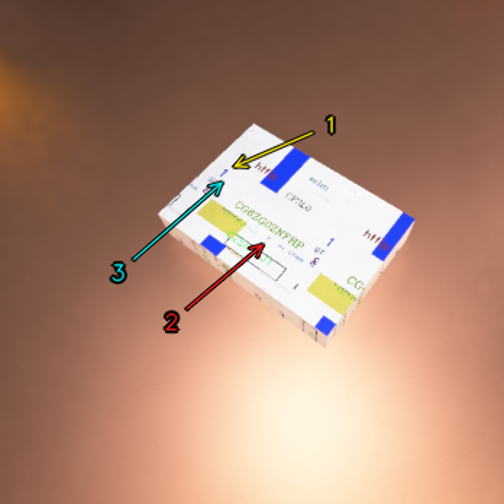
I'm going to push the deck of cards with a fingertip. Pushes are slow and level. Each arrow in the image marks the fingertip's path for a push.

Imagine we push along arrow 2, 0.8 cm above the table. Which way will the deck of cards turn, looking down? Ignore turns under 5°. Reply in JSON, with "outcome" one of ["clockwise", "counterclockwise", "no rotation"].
{"outcome": "no rotation"}
